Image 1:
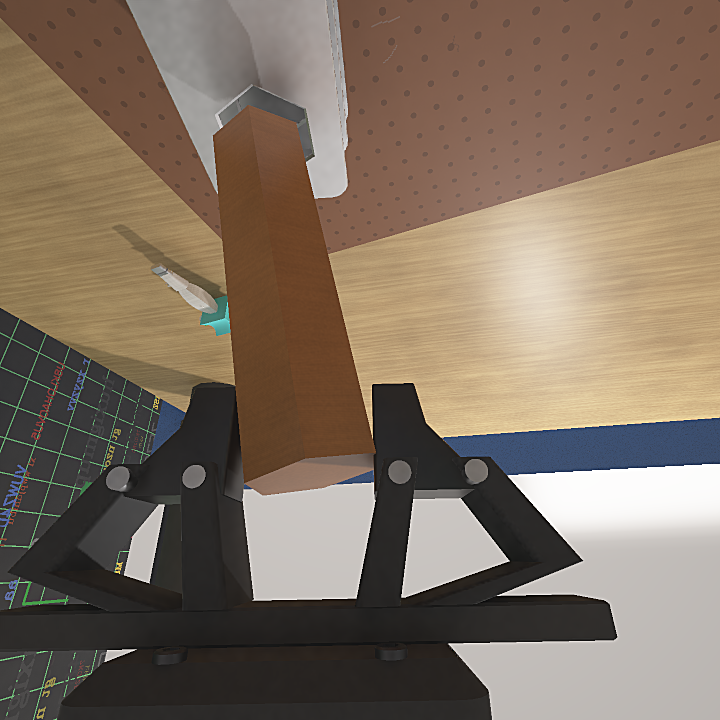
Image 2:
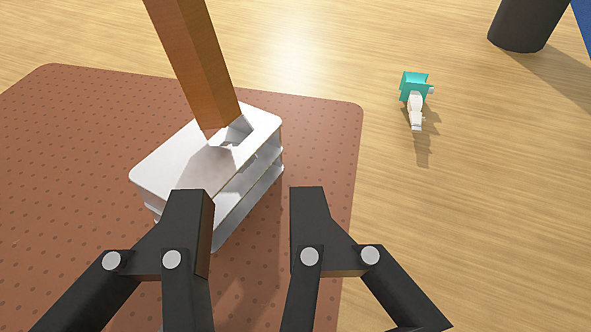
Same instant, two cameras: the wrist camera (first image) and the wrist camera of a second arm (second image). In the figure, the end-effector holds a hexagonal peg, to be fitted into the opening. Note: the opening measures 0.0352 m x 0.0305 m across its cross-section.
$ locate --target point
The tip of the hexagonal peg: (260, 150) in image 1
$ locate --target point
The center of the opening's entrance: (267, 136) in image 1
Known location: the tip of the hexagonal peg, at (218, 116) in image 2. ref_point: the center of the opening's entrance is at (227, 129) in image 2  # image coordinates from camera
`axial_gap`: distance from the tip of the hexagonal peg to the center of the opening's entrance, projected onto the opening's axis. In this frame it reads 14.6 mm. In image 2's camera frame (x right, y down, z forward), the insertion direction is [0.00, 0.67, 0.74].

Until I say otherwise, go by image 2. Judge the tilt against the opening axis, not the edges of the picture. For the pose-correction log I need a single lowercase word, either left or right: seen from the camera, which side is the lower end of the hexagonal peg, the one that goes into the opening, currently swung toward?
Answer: right

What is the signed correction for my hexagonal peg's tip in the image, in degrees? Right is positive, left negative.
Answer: -8°

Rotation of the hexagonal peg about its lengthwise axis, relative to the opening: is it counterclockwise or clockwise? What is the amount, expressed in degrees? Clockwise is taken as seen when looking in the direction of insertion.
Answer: clockwise, 2 degrees

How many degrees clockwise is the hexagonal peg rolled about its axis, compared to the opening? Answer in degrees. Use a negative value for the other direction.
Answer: 2

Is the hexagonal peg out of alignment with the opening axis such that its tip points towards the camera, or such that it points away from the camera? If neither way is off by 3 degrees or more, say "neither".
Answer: towards

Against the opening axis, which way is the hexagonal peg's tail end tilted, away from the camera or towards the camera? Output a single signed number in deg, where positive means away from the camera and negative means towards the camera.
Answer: 9

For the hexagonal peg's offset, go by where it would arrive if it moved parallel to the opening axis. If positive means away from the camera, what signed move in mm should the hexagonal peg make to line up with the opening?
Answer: +3.0 mm

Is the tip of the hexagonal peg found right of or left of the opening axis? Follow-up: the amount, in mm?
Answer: left, 3.7 mm

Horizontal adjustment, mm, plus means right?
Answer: 3.7 mm

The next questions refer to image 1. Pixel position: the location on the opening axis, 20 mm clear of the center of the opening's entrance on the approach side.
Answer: (261, 173)

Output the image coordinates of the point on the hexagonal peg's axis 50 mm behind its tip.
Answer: (279, 261)

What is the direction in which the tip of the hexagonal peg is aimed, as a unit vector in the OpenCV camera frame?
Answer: [-0.22, -0.87, 0.45]

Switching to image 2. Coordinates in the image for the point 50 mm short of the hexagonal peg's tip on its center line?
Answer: (187, 38)

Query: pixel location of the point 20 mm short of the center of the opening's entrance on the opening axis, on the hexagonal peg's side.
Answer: (222, 105)

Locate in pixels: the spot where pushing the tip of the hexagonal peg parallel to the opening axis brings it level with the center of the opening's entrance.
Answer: (222, 133)

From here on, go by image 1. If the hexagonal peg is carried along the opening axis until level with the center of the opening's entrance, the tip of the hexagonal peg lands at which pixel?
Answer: (264, 124)

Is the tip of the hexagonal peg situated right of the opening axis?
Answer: no

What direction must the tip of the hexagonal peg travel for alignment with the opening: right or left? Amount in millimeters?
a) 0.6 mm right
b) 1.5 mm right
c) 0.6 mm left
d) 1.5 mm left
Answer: b

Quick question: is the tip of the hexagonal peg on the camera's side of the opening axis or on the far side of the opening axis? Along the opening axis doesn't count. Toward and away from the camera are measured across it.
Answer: camera's side
